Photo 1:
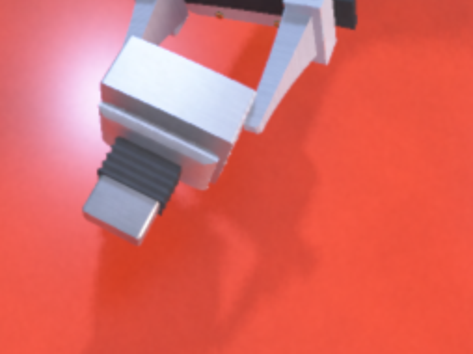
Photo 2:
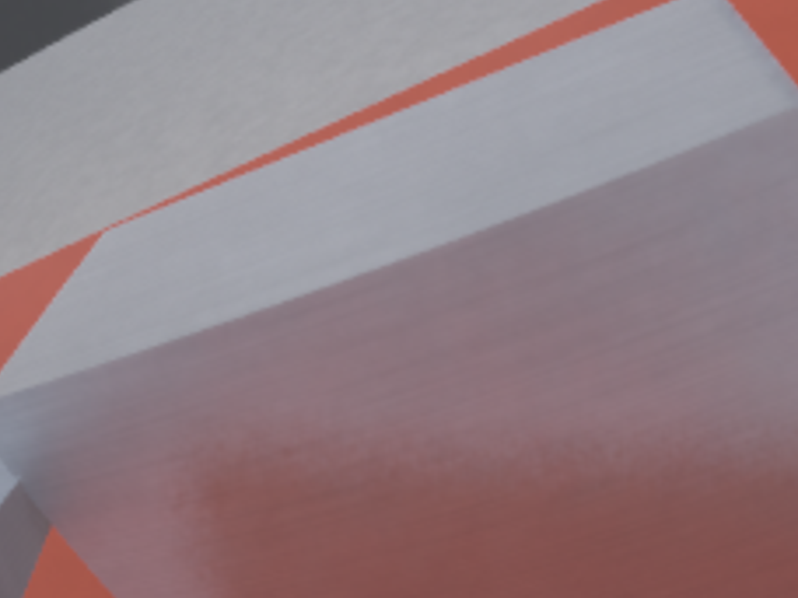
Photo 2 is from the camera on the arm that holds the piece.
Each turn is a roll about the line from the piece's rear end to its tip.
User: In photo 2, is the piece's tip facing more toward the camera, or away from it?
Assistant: Away

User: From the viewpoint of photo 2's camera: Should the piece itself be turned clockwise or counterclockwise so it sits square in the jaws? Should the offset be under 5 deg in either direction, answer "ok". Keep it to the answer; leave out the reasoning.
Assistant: Clockwise

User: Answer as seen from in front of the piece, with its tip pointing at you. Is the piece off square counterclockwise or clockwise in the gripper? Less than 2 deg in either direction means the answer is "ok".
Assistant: Clockwise

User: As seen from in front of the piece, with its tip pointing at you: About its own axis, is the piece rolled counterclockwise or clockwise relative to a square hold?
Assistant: Clockwise

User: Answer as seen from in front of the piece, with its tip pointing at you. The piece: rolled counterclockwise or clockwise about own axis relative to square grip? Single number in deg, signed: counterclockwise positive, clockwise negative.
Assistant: -23
